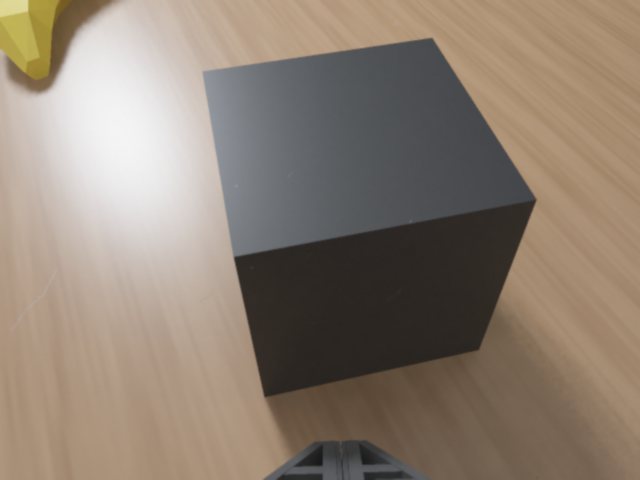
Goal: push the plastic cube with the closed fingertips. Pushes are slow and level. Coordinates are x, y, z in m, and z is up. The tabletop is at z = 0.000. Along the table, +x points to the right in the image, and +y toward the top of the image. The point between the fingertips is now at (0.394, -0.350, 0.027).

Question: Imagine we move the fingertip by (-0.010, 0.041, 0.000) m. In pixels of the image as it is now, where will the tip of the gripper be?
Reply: (292, 284)

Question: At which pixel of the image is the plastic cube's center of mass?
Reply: (347, 218)

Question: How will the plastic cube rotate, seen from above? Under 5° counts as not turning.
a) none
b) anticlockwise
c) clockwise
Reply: c
